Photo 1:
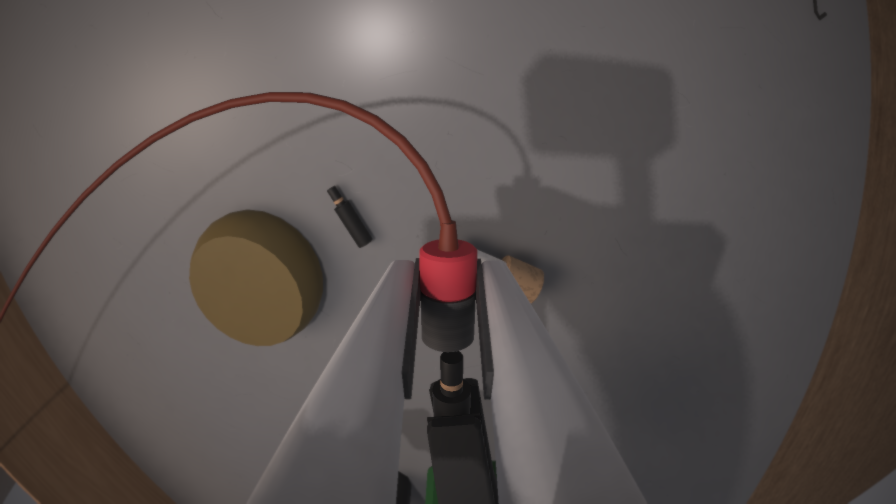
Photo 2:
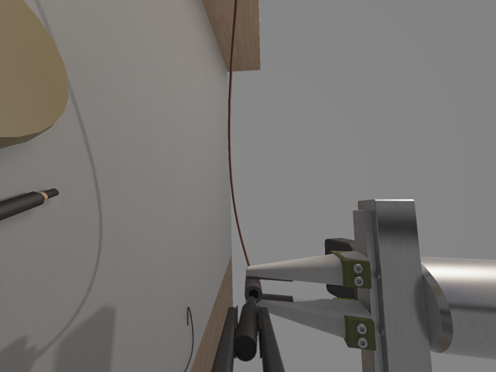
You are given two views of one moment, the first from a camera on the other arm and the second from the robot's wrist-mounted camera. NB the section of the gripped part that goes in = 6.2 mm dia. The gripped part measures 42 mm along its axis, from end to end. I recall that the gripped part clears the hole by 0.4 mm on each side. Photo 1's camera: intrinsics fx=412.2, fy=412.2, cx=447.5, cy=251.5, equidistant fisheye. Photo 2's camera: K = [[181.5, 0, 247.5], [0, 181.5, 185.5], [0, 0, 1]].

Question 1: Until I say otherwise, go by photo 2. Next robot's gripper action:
Swing the gripped part's rear end 5 degrees to the right, pivoting on its tip. Move the gripped part 1.6 mm to the right and 1.0 mm nearer to the camera. Then guide it straight in.
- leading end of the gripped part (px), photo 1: [451, 356]
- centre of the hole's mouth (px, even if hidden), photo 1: [447, 337]
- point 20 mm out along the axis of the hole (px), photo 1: [447, 397]
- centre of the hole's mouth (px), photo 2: [253, 294]
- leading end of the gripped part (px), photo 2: [251, 301]
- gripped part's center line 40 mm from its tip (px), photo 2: [245, 345]
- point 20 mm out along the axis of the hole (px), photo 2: [254, 310]
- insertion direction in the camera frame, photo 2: [0.00, 0.13, 0.99]
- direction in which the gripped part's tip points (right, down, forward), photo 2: [0.09, 0.12, 0.99]
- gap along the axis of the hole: 6.9 mm
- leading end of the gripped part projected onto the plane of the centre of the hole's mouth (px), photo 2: [251, 296]
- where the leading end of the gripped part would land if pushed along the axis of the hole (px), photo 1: [452, 334]
